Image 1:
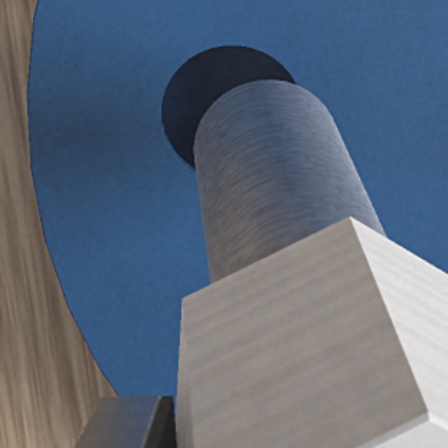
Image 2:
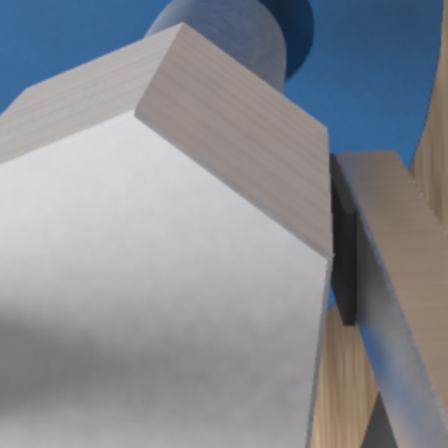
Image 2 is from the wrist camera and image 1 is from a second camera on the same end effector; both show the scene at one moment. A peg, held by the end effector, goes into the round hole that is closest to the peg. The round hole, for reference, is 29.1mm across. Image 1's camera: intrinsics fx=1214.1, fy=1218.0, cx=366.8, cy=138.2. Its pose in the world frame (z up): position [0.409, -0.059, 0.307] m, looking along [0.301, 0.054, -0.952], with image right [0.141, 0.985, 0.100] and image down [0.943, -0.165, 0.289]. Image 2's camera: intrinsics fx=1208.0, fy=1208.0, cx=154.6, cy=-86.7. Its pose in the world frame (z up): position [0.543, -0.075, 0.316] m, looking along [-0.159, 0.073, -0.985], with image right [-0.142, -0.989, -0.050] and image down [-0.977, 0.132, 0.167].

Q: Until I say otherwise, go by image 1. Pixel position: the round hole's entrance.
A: (232, 114)
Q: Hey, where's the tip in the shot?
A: (266, 149)
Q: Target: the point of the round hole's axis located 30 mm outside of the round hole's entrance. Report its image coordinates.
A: (231, 159)
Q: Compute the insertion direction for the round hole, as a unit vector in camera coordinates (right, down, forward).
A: [-0.10, -0.29, 0.95]
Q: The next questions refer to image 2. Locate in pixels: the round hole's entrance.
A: (246, 29)
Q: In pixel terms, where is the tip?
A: (216, 55)
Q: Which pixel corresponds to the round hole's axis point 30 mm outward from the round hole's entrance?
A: (250, 71)
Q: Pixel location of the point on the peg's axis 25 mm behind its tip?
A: (204, 86)
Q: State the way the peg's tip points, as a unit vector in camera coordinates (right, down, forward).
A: [0.13, -0.10, 0.99]
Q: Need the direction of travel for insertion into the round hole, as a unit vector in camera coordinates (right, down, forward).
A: [0.05, -0.17, 0.98]
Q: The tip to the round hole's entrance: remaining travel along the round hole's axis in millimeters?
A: 22.2 mm
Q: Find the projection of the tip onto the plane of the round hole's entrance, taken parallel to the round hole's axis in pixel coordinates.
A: (216, 26)
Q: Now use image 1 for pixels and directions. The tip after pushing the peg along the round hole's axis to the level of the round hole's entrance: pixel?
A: (264, 116)
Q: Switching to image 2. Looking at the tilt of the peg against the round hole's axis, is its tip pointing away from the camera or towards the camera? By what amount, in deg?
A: 4° away
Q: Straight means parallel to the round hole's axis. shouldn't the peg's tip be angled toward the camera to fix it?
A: yes
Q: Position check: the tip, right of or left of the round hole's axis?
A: Left
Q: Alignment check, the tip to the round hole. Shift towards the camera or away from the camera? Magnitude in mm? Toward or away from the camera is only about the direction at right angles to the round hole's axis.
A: 1.0 mm away
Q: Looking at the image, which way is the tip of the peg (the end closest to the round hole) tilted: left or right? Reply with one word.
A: right
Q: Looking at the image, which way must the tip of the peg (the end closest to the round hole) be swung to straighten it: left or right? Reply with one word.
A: left
